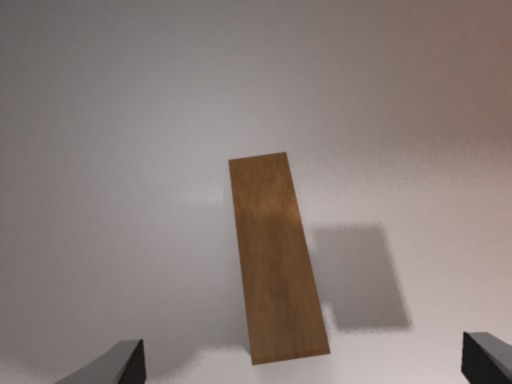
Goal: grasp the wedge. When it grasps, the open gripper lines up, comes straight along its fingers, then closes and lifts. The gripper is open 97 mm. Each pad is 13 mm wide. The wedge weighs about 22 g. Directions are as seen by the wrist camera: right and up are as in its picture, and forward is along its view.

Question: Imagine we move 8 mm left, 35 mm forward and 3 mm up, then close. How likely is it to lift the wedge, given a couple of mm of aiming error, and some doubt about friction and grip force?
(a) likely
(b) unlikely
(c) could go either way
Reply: a

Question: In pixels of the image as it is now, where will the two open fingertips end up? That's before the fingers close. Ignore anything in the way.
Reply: [145, 316] and [397, 309]

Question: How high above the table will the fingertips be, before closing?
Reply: 8 mm
